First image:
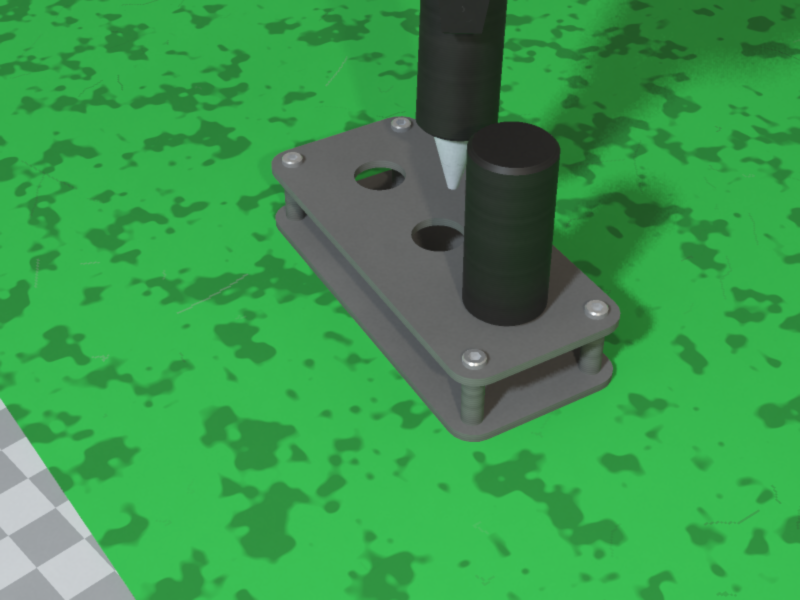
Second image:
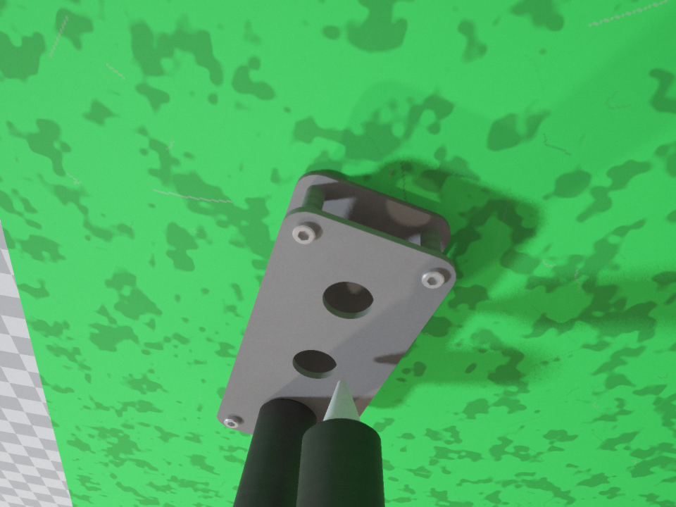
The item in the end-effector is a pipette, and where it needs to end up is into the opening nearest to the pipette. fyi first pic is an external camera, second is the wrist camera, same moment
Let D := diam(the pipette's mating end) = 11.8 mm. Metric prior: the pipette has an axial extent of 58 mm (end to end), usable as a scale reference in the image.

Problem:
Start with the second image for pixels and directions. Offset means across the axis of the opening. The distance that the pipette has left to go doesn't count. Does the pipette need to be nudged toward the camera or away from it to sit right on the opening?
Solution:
Away from it
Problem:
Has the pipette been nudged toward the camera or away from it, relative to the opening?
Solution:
Toward it
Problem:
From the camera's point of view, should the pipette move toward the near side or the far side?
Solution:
Toward the far side.
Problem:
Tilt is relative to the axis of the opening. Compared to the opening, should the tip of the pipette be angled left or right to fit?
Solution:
Right.
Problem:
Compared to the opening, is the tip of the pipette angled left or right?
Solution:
Left.
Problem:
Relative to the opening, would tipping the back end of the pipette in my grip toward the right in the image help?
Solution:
No
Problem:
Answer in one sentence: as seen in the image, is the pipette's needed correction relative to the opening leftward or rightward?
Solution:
Its needed correction is leftward.
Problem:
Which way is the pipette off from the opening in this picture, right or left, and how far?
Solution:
Right, 8.4 mm
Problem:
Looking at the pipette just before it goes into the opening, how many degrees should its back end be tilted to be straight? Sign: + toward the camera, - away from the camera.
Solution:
-3°
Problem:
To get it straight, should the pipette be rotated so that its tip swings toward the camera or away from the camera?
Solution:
Toward the camera
